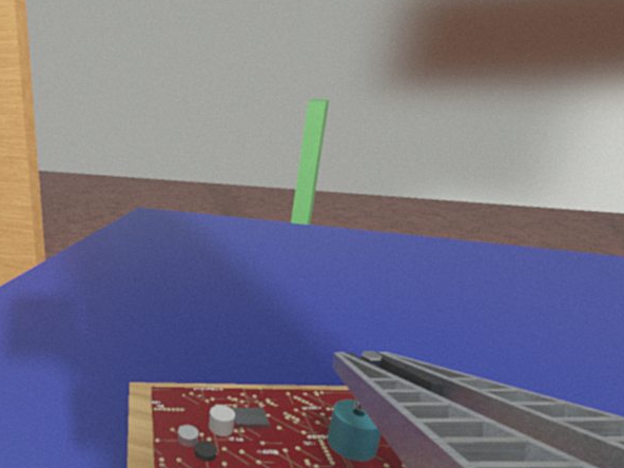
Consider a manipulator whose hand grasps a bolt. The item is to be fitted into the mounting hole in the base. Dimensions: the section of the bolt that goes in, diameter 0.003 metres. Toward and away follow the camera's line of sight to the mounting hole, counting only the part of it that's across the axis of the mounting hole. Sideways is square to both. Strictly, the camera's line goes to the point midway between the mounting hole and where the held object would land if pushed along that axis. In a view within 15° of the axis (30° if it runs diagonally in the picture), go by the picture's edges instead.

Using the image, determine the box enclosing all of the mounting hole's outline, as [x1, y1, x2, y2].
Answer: [352, 409, 365, 416]

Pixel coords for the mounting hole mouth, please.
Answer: (358, 412)

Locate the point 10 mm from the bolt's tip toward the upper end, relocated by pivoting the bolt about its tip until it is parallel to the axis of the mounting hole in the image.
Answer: (365, 379)

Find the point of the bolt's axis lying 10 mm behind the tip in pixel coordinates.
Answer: (366, 379)

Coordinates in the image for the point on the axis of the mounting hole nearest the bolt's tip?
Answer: (359, 409)

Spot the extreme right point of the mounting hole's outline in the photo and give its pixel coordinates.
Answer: (365, 414)

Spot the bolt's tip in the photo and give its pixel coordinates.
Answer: (359, 407)

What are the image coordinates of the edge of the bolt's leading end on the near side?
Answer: (358, 410)

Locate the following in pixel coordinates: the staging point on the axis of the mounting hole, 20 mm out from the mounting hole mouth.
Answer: (372, 354)

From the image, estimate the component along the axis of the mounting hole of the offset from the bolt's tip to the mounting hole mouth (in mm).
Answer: 1.3 mm

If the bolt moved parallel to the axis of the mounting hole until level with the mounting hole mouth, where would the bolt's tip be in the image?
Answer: (358, 411)

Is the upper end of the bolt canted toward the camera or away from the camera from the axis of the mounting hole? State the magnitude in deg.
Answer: away, 1°

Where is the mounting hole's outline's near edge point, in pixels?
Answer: (358, 416)
